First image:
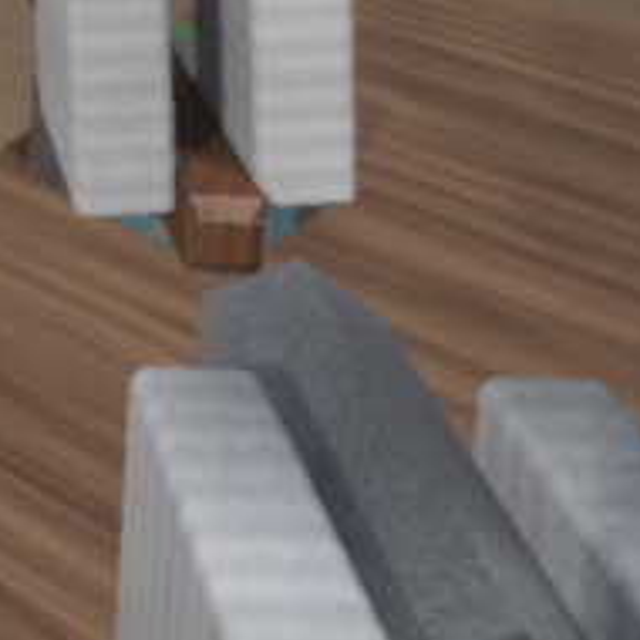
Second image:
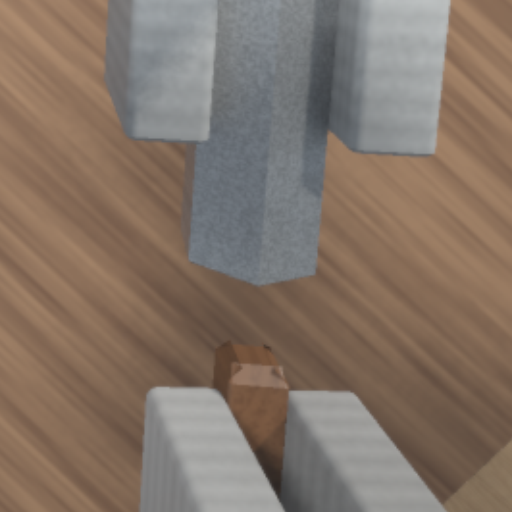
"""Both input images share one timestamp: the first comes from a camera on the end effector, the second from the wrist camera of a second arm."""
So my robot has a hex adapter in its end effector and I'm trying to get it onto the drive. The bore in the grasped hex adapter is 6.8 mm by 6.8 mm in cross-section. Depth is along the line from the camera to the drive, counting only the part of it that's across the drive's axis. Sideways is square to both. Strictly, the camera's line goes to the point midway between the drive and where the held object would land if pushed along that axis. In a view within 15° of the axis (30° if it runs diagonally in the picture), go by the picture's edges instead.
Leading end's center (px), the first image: (283, 350)
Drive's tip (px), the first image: (229, 243)
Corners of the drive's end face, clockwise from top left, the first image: (199, 211), (264, 213), (260, 275), (195, 273)
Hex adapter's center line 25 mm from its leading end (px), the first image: (426, 626)
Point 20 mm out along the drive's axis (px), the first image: (315, 409)
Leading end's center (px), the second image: (244, 253)
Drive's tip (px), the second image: (252, 354)
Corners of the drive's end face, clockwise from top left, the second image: (221, 339), (269, 342), (284, 371), (233, 367)
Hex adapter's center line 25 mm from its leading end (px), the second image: (261, 30)
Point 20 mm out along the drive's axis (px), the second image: (265, 179)
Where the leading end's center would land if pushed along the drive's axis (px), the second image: (237, 343)
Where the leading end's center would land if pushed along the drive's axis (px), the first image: (240, 268)
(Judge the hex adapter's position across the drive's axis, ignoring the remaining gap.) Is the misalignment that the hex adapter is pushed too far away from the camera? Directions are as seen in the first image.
Yes
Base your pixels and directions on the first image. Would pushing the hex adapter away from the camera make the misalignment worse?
Yes
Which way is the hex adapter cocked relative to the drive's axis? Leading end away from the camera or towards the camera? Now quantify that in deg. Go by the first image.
0 deg
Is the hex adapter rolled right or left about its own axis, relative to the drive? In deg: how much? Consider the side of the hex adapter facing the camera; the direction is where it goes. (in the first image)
Right, 5 deg
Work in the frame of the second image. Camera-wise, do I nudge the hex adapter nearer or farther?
nearer
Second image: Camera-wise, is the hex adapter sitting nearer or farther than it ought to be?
farther
